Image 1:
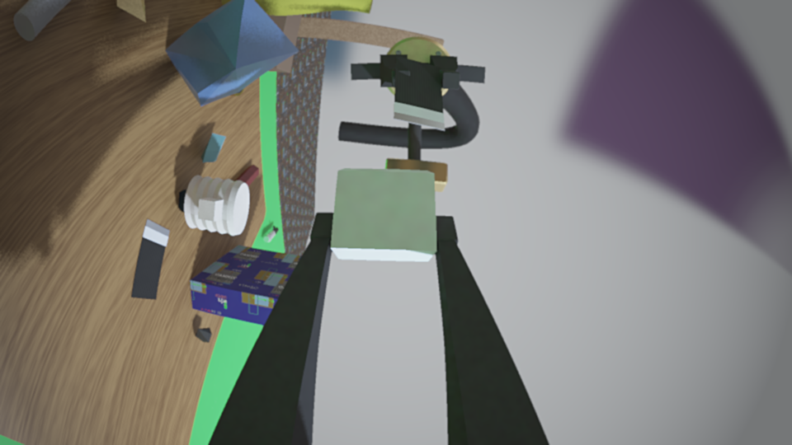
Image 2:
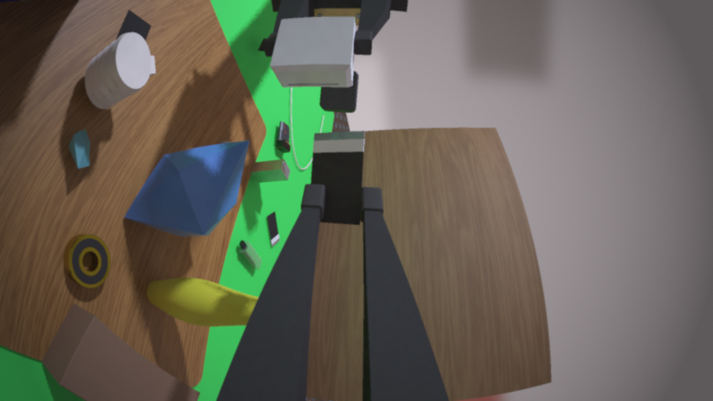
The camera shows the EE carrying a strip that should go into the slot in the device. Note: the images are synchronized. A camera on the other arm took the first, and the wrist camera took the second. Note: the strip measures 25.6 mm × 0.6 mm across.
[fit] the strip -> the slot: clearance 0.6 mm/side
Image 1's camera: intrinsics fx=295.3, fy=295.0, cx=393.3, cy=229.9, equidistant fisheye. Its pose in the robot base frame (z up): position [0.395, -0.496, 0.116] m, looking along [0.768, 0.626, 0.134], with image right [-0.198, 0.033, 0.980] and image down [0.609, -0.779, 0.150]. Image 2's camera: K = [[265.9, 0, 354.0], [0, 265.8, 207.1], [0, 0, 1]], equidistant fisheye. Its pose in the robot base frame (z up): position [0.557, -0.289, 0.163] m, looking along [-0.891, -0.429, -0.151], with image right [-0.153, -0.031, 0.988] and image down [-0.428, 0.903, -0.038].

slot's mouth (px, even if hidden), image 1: (384, 171)
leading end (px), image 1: (419, 124)
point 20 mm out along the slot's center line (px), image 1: (385, 133)
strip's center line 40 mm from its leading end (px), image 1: (418, 65)
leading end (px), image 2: (338, 131)
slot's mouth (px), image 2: (312, 84)
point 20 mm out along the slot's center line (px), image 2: (308, 119)
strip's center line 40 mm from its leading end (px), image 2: (333, 215)
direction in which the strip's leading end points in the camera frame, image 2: [0.05, -1.00, 0.01]
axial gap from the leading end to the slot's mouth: 26.8 mm
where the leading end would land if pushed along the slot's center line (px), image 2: (342, 83)
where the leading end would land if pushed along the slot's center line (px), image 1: (421, 174)
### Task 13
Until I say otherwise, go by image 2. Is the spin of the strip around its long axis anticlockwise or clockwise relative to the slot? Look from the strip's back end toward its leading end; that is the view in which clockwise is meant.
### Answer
anticlockwise
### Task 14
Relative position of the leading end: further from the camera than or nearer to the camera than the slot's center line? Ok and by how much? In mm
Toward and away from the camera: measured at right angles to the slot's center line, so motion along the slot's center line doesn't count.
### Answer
nearer, 3.8 mm
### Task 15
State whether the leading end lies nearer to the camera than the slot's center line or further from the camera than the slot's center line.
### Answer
nearer
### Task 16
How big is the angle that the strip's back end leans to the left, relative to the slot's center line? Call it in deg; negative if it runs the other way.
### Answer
-0.8
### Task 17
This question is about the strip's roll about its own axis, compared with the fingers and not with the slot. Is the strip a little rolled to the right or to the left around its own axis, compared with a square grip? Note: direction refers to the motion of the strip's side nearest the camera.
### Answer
left
